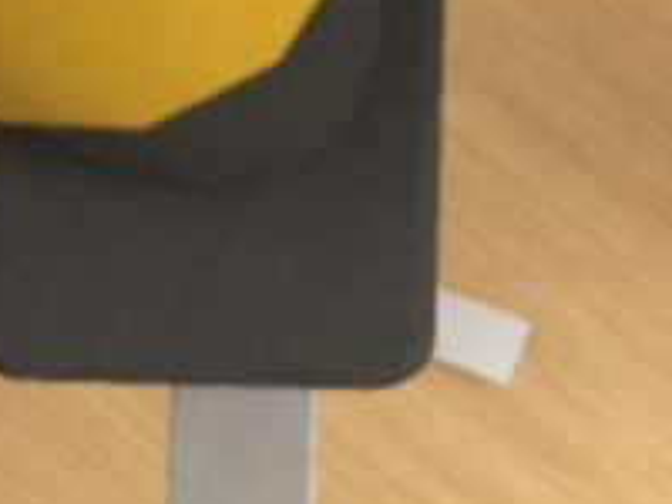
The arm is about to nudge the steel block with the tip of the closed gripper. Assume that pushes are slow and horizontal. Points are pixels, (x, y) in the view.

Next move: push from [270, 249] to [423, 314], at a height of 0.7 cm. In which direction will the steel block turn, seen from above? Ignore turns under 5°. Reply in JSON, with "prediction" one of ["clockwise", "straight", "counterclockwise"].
{"prediction": "straight"}
